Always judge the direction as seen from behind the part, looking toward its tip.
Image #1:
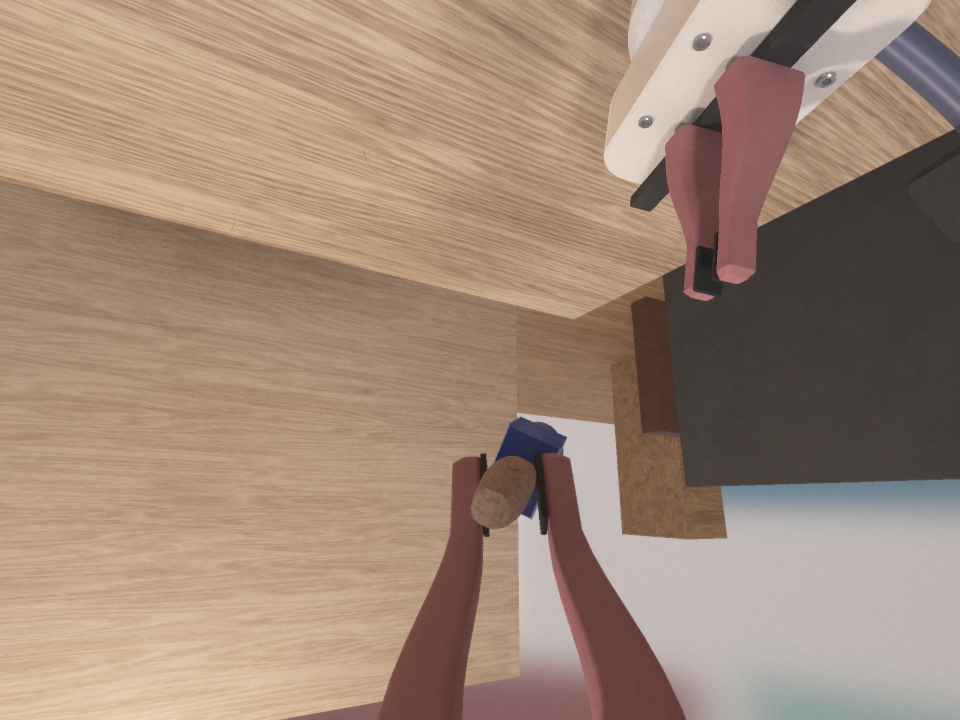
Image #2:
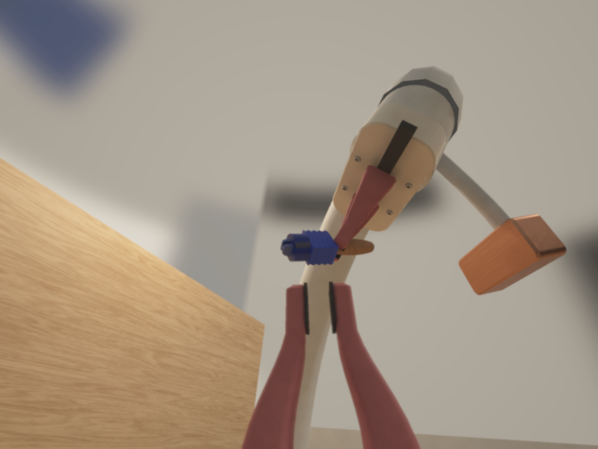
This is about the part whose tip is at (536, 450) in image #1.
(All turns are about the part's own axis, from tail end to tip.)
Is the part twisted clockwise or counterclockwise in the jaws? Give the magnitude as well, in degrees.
26° clockwise
